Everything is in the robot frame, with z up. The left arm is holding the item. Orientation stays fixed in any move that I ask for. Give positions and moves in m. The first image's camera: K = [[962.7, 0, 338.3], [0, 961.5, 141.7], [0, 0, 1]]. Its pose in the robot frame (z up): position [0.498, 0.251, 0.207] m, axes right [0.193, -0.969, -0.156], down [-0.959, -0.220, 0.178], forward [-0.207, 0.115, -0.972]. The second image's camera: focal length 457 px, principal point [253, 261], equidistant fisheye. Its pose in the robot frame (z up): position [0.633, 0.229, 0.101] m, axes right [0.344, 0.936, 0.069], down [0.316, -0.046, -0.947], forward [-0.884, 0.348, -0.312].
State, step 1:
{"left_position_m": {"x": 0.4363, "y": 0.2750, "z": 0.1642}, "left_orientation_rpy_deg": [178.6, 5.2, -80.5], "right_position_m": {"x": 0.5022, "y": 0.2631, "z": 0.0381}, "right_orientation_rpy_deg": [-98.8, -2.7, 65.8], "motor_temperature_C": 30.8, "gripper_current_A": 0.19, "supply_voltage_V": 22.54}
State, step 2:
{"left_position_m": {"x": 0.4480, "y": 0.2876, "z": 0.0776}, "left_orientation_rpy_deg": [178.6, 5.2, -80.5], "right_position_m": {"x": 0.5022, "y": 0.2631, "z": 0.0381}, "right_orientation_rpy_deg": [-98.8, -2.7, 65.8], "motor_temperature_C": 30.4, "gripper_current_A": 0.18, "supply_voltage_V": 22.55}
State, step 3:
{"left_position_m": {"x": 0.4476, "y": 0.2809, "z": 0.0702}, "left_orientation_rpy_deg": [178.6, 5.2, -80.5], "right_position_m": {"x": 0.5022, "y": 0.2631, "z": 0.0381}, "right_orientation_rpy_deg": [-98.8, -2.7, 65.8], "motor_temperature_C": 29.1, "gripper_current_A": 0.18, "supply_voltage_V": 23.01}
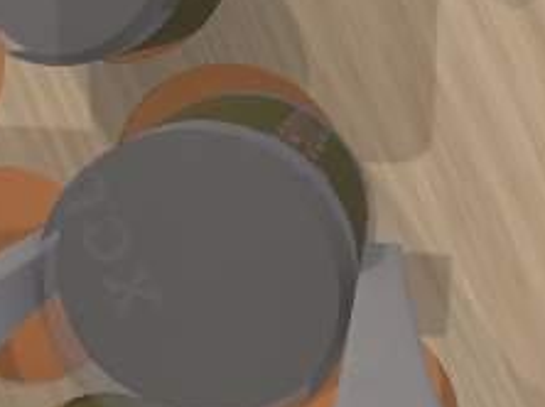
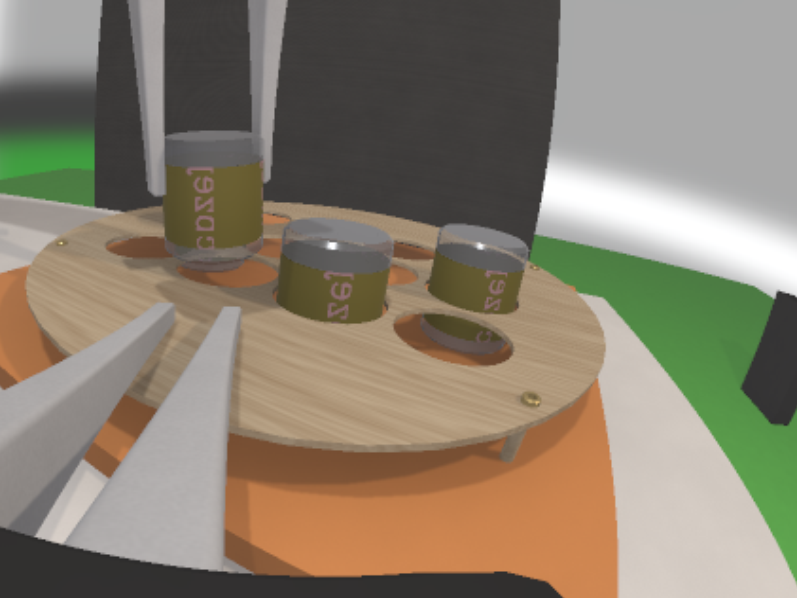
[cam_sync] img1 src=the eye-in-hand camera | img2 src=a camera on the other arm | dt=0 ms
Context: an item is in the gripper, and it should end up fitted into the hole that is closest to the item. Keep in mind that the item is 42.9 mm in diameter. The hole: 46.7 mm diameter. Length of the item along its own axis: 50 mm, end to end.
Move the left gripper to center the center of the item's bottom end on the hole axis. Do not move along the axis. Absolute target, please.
{"x": 0.4482, "y": 0.2875, "z": 0.0702}

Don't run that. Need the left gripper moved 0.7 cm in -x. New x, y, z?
{"x": 0.4406, "y": 0.2809, "z": 0.0702}
